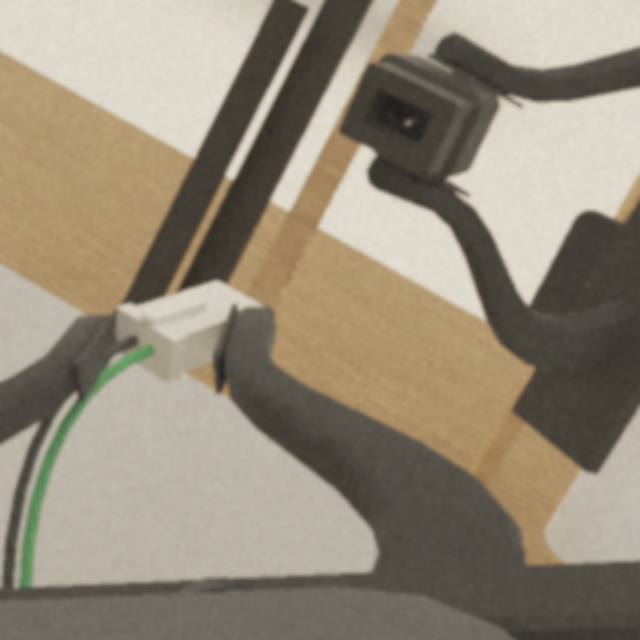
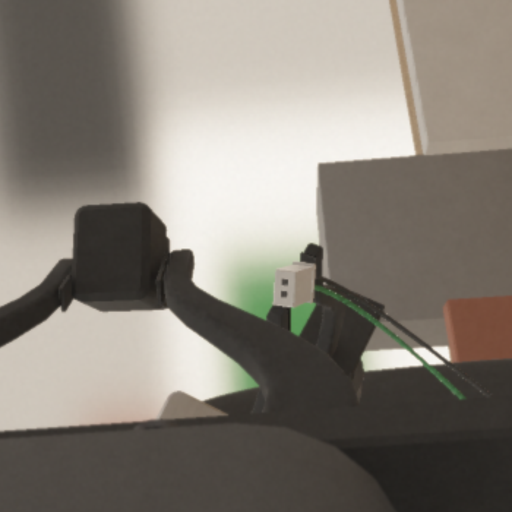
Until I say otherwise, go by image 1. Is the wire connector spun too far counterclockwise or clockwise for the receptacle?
Counterclockwise
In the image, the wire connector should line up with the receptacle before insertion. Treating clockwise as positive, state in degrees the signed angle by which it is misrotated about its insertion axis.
-10°
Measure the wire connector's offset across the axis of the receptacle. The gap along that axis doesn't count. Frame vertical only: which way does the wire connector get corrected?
Toward the top
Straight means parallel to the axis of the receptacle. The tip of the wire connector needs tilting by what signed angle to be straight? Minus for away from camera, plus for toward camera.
-20°
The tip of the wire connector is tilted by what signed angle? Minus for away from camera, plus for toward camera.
+20°
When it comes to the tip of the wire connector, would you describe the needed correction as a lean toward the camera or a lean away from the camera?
Away
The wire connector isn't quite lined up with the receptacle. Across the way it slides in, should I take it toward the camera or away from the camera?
toward
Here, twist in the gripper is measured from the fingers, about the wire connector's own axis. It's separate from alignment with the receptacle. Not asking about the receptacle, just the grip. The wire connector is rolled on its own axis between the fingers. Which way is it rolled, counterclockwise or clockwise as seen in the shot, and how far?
Clockwise, 16°
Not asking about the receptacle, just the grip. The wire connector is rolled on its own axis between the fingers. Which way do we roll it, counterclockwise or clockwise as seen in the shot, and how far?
Counterclockwise, 16°
